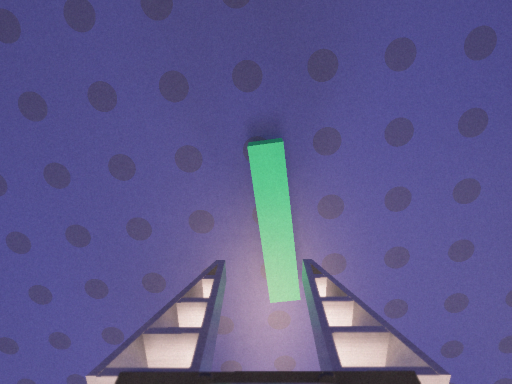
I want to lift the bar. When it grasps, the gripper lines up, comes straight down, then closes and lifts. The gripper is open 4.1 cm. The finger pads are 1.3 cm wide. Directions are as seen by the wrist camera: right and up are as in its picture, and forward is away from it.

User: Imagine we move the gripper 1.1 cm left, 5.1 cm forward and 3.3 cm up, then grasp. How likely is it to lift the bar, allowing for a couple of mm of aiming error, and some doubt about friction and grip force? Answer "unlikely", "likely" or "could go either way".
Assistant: unlikely
